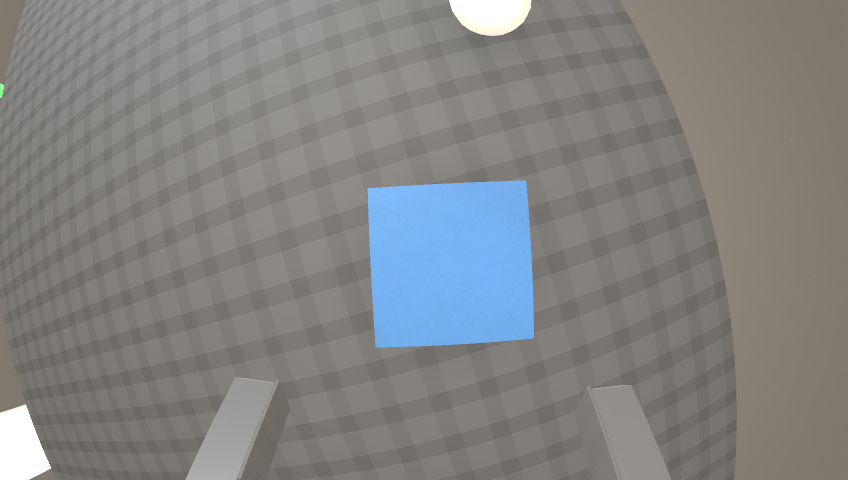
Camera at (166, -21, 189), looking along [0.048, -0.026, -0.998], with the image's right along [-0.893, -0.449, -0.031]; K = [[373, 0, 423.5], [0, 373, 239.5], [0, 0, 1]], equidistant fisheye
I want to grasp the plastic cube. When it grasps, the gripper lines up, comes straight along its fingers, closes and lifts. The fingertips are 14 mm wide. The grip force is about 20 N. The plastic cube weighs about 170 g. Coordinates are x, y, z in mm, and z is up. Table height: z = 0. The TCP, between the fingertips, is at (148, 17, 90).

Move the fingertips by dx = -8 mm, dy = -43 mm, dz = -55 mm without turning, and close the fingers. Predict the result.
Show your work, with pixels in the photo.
Open fingertips: (392, 271) and (592, 272)
Their height above the table: 35 mm
Way in: a finger hits the plastic cube at (383, 330).
Answer: A finger hits the plastic cube on the way in.
